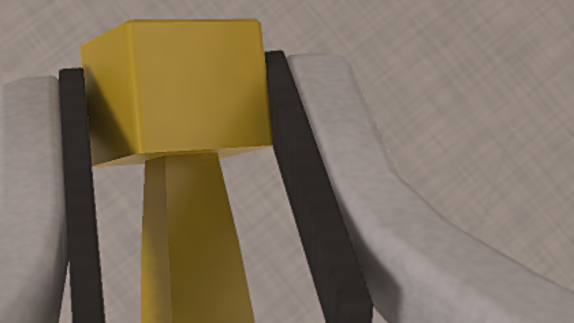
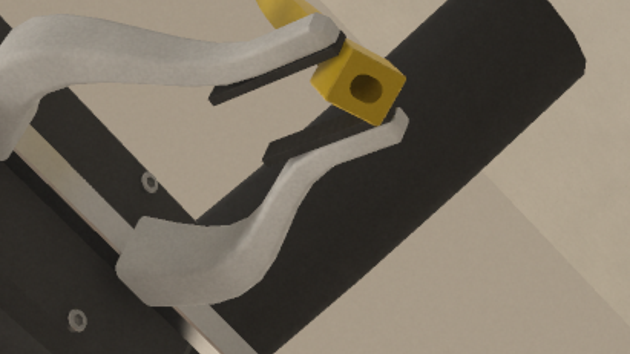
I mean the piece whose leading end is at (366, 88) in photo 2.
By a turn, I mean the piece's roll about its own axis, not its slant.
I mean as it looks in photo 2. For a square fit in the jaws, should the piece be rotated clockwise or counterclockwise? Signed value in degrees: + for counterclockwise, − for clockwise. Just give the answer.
-22
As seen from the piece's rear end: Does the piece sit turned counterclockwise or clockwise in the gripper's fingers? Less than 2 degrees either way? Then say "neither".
clockwise
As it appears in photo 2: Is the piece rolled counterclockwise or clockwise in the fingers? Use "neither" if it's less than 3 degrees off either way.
counterclockwise
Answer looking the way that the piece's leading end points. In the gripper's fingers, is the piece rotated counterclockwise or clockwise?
clockwise
